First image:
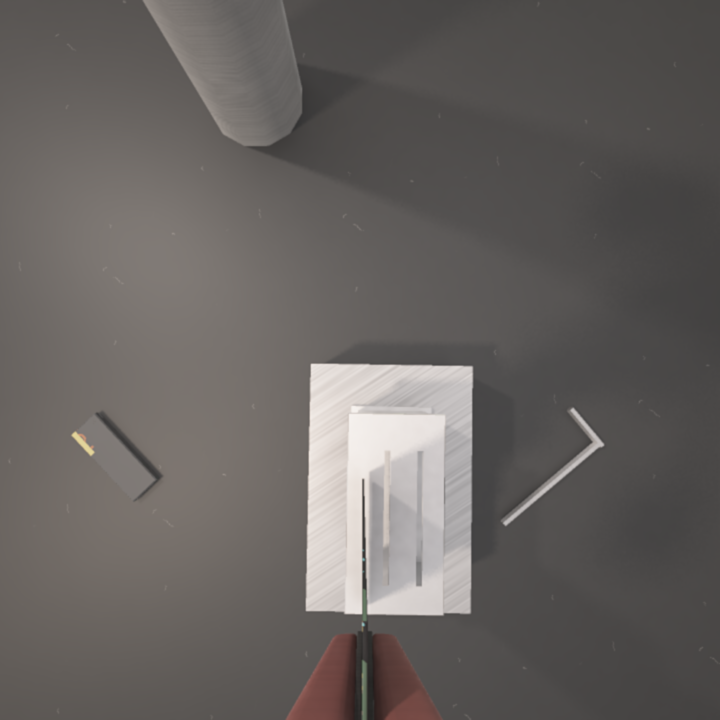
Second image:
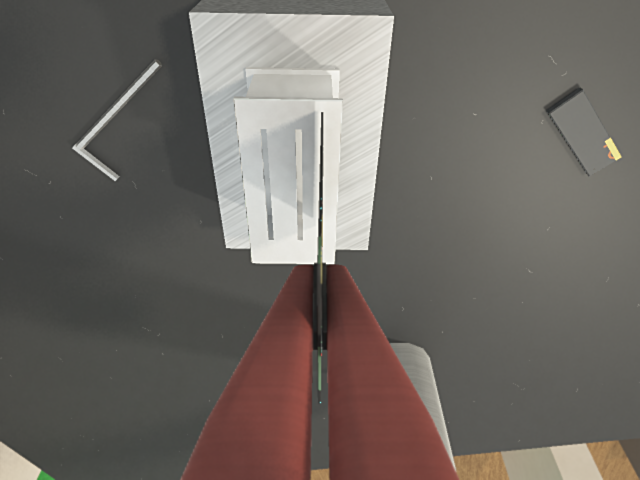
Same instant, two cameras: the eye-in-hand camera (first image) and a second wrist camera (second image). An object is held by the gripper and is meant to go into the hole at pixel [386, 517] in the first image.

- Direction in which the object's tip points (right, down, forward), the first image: [-0.01, 0.01, 1.00]
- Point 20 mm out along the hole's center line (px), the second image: (297, 217)
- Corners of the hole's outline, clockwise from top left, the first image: (384, 450), (390, 450), (388, 586), (382, 586)
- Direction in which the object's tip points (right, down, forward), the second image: [0.01, -0.61, 0.79]
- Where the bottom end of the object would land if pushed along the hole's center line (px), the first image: (363, 541)
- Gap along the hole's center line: 3.8 mm
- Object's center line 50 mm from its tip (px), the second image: (320, 253)
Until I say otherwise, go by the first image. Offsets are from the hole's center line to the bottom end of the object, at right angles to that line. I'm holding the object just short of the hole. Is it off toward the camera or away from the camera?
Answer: It's off away from the camera.
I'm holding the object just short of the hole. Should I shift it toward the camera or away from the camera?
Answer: I should shift it toward the camera.
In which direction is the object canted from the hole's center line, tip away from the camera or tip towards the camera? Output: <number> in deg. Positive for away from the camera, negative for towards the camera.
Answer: -1
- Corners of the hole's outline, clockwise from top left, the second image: (295, 129), (301, 129), (302, 240), (297, 240)
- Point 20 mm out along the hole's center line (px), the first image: (389, 538)
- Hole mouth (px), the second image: (299, 190)
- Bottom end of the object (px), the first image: (363, 545)
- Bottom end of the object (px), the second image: (322, 175)
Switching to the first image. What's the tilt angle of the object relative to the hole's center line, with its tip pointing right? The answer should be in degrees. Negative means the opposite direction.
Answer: -1
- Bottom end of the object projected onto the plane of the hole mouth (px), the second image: (322, 170)
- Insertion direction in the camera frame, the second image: [0.00, -0.63, 0.78]
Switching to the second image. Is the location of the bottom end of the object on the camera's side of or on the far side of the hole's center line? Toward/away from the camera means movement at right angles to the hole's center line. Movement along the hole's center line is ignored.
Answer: Camera's side
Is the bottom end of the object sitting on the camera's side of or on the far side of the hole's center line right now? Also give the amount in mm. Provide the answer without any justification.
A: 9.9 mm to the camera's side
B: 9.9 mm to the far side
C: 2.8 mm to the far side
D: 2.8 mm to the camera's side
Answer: A
